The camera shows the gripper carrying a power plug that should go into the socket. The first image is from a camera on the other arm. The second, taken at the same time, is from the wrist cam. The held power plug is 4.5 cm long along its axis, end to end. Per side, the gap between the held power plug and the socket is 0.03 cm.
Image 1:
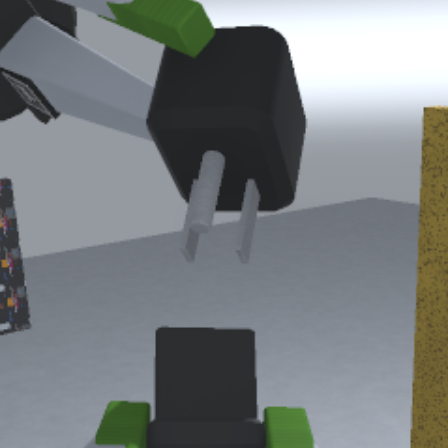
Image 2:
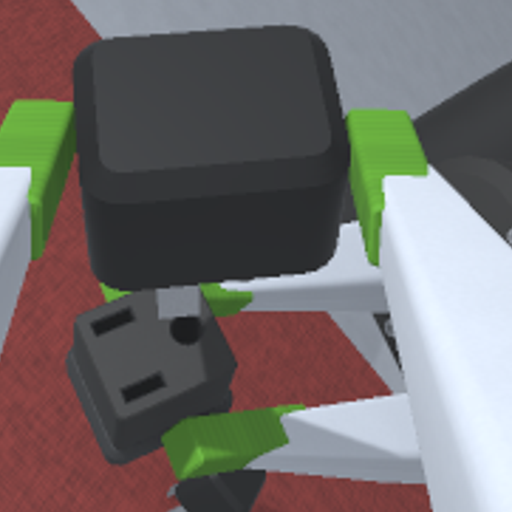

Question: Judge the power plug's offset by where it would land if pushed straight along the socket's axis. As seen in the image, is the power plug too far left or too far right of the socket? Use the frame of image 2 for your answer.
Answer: Too far right
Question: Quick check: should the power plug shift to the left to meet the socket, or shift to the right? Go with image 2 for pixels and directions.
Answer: It should shift to the left.
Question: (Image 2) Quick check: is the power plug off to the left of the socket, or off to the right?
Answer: It's off to the right.
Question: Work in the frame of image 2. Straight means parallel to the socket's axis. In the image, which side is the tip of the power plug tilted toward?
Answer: Right
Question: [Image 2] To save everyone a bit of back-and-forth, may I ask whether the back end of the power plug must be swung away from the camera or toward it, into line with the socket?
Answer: Toward
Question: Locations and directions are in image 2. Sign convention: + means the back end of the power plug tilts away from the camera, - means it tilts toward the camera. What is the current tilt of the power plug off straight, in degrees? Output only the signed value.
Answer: +8
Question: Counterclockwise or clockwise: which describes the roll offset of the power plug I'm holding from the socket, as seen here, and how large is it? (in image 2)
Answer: Clockwise, 20°.
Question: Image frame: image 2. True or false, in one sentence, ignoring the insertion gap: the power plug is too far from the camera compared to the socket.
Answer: True, it is too far from the camera.
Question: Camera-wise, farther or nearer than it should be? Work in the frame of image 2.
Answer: Farther
